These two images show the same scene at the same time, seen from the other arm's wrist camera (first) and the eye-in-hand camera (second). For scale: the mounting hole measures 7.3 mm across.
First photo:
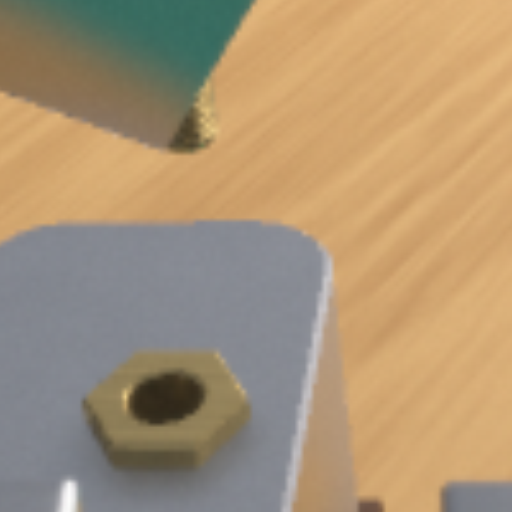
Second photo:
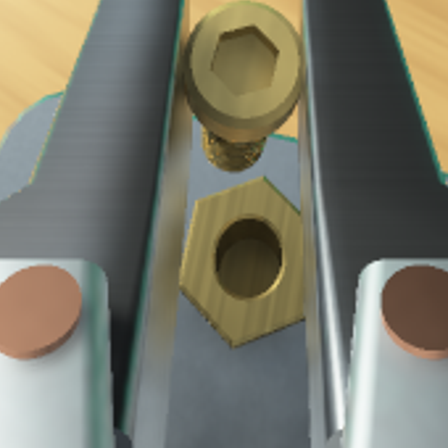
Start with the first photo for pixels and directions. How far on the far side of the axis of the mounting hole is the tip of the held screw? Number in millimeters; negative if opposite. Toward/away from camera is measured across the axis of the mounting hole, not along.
1.0
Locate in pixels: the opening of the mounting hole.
(164, 396)
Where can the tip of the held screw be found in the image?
(186, 135)
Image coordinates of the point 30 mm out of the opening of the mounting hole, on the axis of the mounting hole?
(128, 125)
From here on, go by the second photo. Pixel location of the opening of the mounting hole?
(248, 256)
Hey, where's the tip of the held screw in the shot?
(233, 137)
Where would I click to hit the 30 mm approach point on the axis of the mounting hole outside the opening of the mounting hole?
(244, 194)
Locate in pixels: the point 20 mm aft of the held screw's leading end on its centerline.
(244, 66)
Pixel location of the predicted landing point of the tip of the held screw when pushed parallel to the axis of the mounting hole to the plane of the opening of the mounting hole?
(239, 202)
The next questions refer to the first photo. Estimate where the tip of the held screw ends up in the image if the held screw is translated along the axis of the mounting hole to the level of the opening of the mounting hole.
(217, 381)
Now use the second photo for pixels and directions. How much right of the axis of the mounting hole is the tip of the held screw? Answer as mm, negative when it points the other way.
-1.1
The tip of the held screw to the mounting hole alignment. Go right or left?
Right
